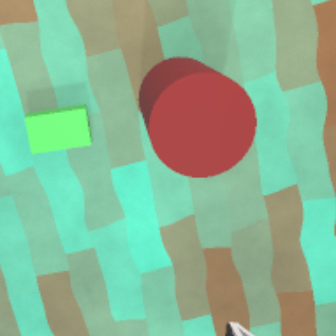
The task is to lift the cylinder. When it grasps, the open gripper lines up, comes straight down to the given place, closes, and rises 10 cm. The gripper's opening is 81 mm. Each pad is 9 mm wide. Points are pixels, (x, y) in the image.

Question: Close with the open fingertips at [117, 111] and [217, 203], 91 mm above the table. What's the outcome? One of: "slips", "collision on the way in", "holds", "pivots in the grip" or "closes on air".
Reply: slips
